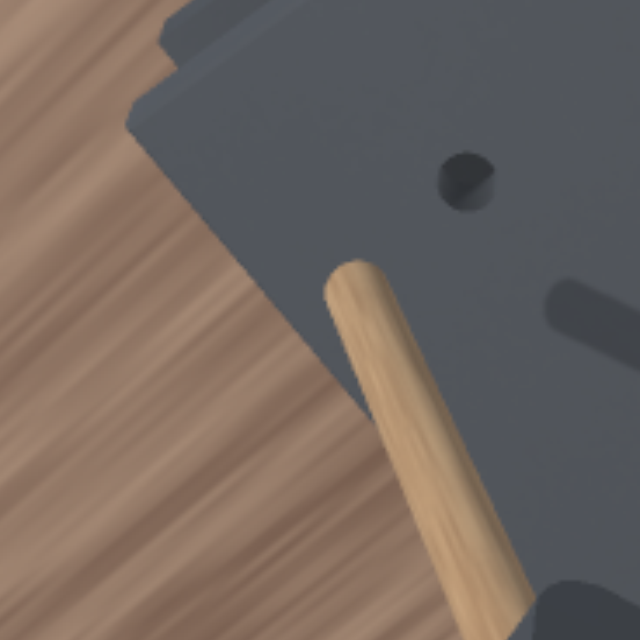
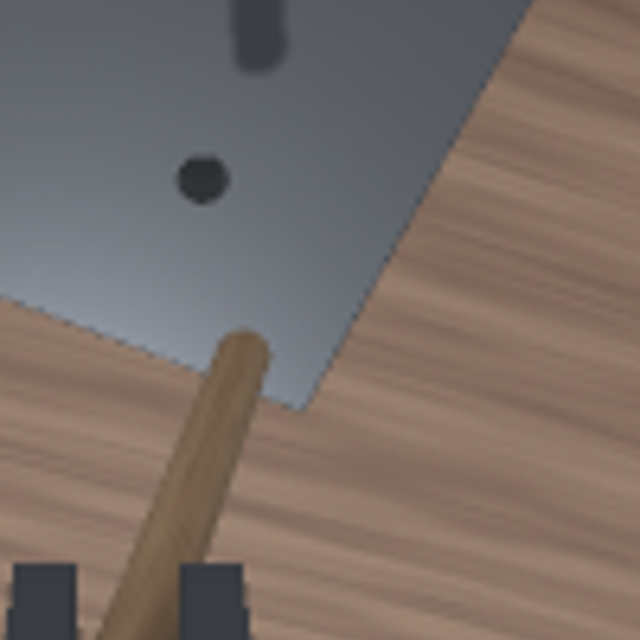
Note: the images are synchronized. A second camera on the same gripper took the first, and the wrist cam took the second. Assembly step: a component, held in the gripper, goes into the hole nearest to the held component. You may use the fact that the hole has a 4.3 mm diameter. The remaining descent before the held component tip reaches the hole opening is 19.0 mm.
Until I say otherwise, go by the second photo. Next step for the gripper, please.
Swing the component's tail end 8° right and 12° to the far side, pivoting on its leading end. Shift the component 1.8 mm left and 6.0 mm to the near side. Then push it straight in.
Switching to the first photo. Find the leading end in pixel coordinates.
(357, 291)
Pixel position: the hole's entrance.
(467, 182)
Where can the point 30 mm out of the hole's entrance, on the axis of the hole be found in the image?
(450, 391)
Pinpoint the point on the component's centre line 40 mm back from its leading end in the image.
(500, 619)
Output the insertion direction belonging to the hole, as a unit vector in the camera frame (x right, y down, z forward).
[0.00, -0.62, 0.78]
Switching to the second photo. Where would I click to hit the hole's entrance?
(203, 179)
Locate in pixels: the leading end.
(243, 355)
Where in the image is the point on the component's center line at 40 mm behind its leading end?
(162, 573)
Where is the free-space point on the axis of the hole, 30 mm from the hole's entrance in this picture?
(217, 357)
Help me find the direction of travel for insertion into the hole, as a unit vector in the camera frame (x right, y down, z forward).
[0.00, -0.62, 0.78]
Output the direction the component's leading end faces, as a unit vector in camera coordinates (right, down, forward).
[0.16, -0.46, 0.88]
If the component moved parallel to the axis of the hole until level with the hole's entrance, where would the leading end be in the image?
(231, 245)
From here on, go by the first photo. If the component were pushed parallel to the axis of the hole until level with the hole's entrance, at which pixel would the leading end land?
(376, 168)
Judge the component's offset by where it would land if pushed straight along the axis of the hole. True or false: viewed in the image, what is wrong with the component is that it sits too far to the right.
False
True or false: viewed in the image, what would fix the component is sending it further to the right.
True
